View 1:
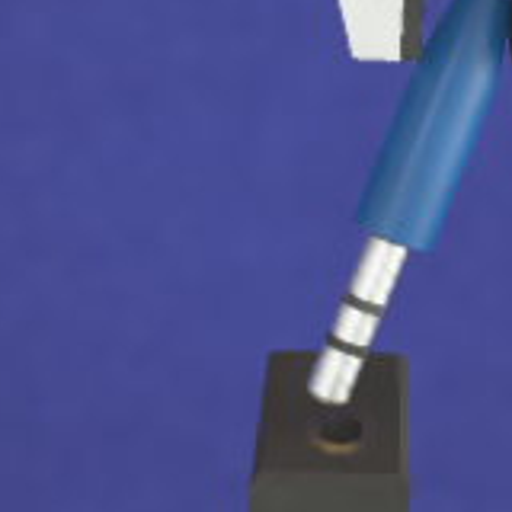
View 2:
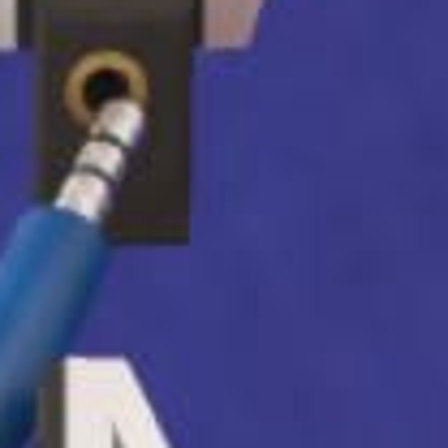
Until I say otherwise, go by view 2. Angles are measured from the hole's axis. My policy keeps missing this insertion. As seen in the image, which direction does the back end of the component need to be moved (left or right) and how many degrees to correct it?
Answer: Right, 20 degrees
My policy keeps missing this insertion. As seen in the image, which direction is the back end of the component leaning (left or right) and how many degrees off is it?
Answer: Left, 20 degrees
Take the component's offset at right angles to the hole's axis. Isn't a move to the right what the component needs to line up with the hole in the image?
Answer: No
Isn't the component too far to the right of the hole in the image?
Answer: Yes
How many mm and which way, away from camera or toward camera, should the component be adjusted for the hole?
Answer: 1.0 mm toward the camera.
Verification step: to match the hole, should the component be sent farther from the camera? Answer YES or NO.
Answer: NO
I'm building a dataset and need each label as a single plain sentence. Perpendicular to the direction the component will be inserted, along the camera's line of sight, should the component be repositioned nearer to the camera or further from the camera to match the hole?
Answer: It should be repositioned nearer to the camera.
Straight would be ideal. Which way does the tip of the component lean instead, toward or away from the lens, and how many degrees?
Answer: Toward the lens, 15°
